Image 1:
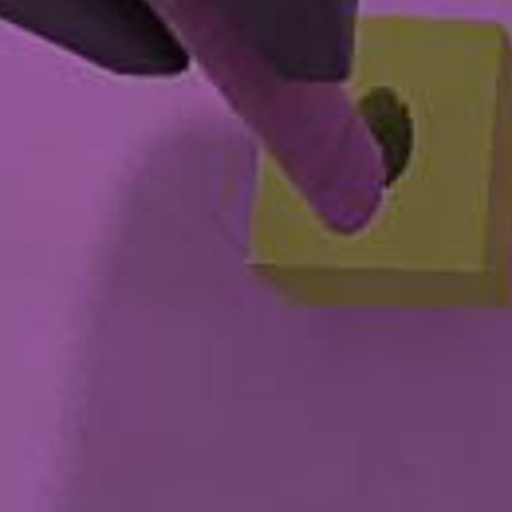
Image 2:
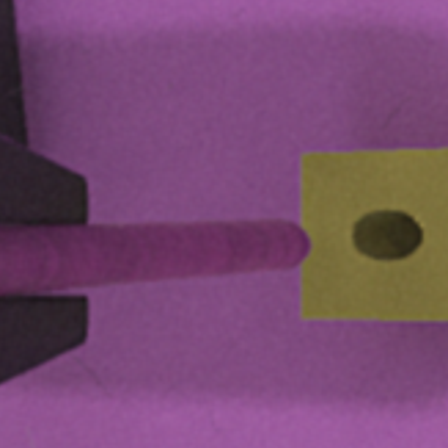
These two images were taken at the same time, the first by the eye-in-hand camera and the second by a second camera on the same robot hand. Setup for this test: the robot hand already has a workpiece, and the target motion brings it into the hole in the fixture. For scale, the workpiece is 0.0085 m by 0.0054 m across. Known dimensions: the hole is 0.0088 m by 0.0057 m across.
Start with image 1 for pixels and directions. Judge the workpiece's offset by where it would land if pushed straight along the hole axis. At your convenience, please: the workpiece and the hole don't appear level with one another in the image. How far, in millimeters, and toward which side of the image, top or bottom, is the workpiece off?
Toward the bottom, 7.2 mm
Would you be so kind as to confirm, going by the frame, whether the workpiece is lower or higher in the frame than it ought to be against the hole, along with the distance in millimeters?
Lower, 7.2 mm
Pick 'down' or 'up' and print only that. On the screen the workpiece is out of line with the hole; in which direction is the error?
down
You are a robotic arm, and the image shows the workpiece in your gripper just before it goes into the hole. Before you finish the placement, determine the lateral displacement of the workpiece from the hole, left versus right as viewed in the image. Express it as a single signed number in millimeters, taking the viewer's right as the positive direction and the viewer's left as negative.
+0.9 mm
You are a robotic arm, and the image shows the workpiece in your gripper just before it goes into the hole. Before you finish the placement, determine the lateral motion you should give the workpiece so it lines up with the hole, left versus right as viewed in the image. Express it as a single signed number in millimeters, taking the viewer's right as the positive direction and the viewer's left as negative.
-0.9 mm
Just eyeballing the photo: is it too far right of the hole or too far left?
It's too far right.
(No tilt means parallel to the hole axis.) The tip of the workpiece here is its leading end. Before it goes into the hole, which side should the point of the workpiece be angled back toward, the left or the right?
It should be angled back toward the right.
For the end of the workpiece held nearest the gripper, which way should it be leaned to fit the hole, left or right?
left
